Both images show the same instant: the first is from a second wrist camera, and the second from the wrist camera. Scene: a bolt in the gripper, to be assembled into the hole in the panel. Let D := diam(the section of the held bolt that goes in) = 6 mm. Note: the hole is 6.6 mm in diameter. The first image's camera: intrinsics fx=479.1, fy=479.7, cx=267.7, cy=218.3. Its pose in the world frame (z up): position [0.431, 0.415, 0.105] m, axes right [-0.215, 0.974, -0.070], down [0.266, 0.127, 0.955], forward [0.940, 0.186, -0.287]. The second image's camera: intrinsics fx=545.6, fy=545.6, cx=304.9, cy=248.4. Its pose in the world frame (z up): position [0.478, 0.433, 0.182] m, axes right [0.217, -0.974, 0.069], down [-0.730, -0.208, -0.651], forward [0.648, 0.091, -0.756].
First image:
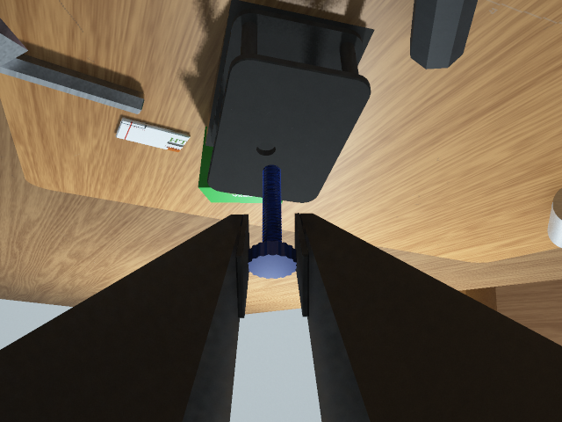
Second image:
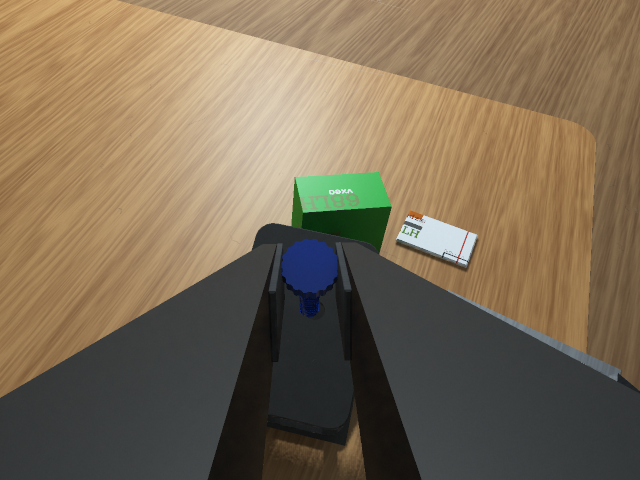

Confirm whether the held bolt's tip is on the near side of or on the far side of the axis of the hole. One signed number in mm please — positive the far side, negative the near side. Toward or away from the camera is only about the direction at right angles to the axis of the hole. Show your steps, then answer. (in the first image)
The first image: tip at (271, 170), hole at (266, 149)
The second image: tip at (309, 308), hole at (314, 310)
Let g be the gap along the axis, d the offset away from the first image's camera, and s the offset to the right in the first image
s ≈ 1.9 mm
In the first image it looks 6.7 mm out along the axis: 0.74 g + 0.68 d - 0.01 s = 6.7
In the second image it looks 0.4 mm out along the axis: 0.29 g + 0.96 d - 0.05 s = 0.4
Solving: g = 11.9 mm, d = -3.1 mm
So: -3.1
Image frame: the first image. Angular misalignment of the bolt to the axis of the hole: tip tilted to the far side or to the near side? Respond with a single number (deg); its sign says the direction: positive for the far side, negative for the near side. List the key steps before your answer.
Tip at (271, 170)
30 mm back along its center line: (272, 249)
If it were straight, that would be at (272, 249)
The difference has a component of 0.0 px to the near side
At about 1.76 px/mm, that's 0.0 / 1.76 = 0.0 mm
Its back end leans asin(0.0 / 30) = 0° that way
So: 0
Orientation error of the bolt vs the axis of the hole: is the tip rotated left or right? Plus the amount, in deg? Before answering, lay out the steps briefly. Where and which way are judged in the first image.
Tip at (271, 170)
30 mm back along its center line: (272, 249)
If it were straight, that would be at (272, 249)
The difference has a component of 0.0 px left
At about 3.44 px/mm, that's 0.0 / 3.44 = 0.0 mm
Its back end leans asin(0.0 / 30) = 0° that way
So: 0°
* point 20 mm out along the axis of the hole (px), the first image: (265, 195)
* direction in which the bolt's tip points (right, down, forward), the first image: [0.00, -0.83, 0.56]
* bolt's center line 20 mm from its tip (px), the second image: (309, 286)
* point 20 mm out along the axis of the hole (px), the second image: (315, 290)
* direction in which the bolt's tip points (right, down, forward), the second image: [0.00, 0.39, 0.92]
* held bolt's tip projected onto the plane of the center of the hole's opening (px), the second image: (309, 319)
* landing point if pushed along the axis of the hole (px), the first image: (271, 143)
